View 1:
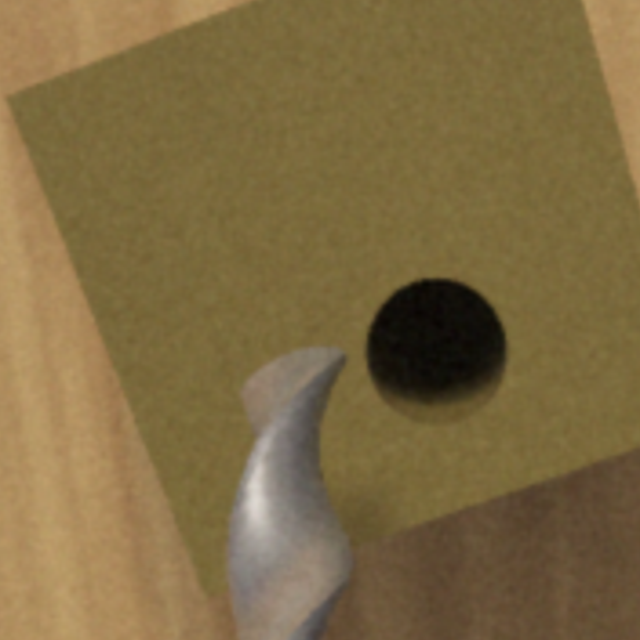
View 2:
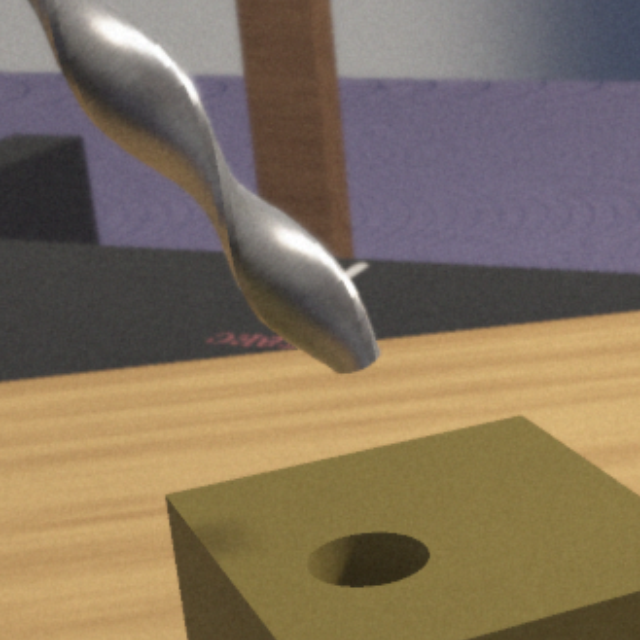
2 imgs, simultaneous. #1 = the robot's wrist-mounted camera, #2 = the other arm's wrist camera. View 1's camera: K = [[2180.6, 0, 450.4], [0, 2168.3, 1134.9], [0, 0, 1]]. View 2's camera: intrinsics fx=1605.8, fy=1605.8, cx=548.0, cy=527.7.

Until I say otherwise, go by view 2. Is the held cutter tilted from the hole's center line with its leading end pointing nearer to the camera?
no

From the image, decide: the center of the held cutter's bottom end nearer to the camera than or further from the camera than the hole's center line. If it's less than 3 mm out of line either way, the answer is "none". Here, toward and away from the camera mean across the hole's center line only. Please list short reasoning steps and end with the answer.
Leading end at (355, 359), hole at (368, 558)
Gap along the axis ≈ 19.8 mm
Pushed straight in, it lands at (370, 512)
Its miss has a component of 46.4 px further from the camera
Scale that way ≈ 3.55 px/mm
Offset = 46.4 / 3.55 = 13.1 mm
Answer: further

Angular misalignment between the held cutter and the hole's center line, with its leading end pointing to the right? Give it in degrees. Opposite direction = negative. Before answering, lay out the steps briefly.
Leading end at (355, 359)
30 mm back along its center line: (187, 155)
If it were straight, that would be at (331, 101)
The difference has a component of 148.9 px to the left
At about 9.21 px/mm, that's 148.9 / 9.21 = 16.2 mm
Its back end leans asin(16.2 / 30) = 33° that way, so its leading end points to the right
Answer: +33
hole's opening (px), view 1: (436, 352)
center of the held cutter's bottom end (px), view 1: (293, 376)
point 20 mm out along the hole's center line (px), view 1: (435, 385)
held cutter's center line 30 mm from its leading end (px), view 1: (289, 620)
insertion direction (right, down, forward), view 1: [0.00, -0.47, 0.88]
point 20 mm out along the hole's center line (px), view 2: (352, 396)
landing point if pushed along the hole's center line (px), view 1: (306, 344)
